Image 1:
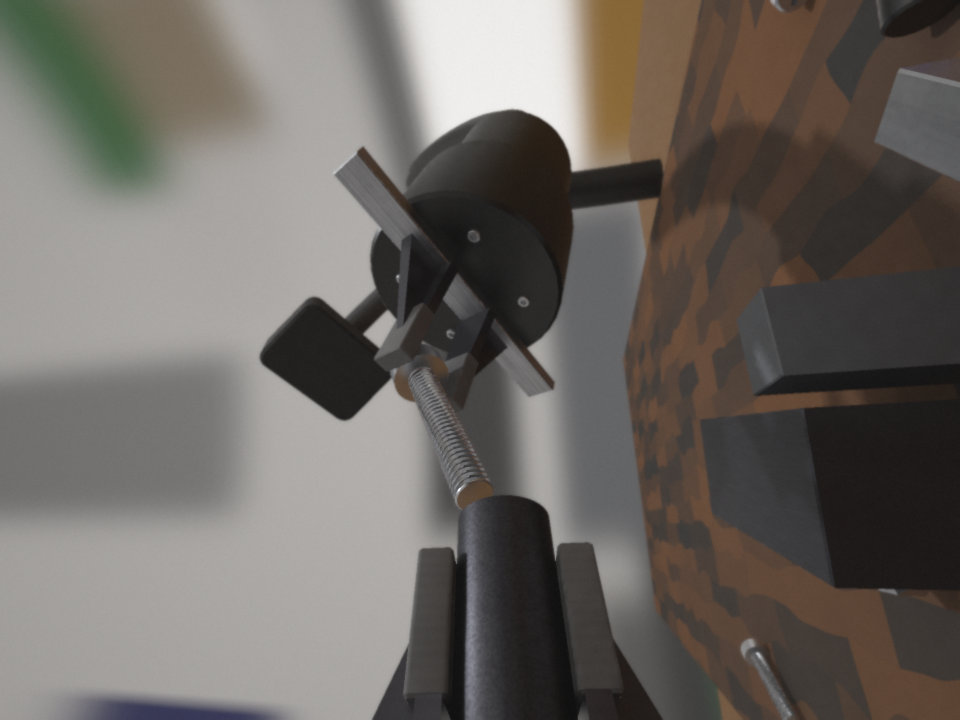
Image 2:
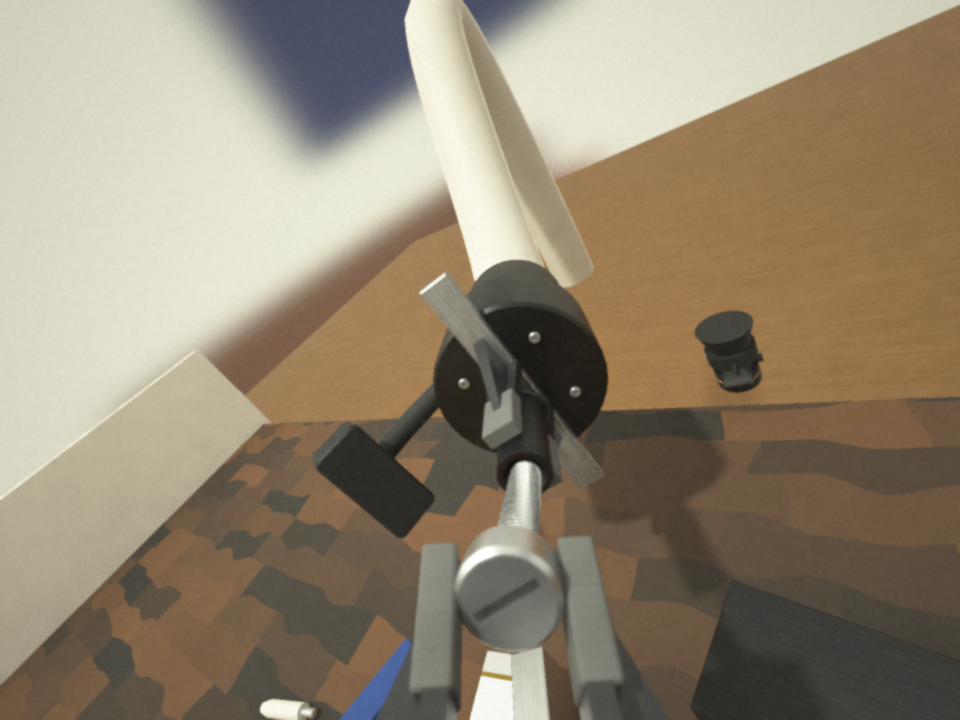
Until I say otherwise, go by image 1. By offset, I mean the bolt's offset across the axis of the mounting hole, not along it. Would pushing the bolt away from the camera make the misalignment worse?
Yes
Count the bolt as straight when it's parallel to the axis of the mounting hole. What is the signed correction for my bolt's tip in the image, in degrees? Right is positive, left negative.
-19.4°
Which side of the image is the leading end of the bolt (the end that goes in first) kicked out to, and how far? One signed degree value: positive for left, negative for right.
-19.4°
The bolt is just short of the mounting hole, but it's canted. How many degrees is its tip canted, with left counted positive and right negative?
-19.4°
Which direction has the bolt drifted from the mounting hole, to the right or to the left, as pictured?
It has drifted to the left.
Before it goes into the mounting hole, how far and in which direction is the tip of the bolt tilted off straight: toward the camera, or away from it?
8.7° toward the camera
